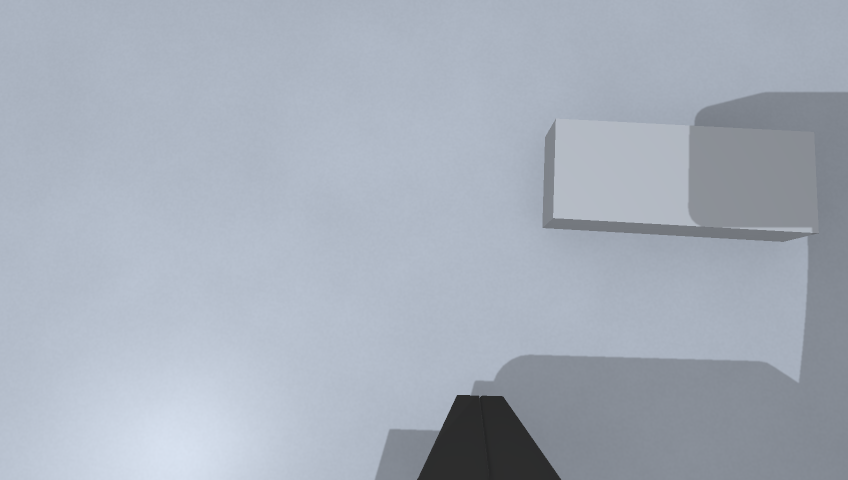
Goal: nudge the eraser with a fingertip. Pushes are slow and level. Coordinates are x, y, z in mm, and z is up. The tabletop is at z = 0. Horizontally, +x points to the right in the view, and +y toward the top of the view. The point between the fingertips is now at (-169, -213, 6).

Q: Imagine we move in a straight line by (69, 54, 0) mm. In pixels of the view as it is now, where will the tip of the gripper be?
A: (778, 162)

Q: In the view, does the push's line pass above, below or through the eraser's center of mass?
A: Below it

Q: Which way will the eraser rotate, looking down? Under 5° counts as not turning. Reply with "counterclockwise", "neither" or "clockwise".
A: counterclockwise
